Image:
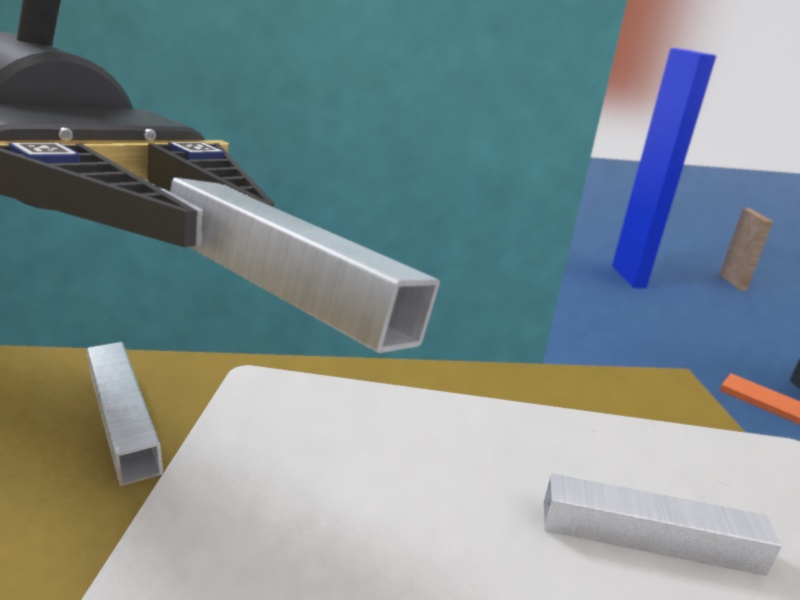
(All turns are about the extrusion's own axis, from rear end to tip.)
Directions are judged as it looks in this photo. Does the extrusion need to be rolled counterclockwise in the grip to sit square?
yes
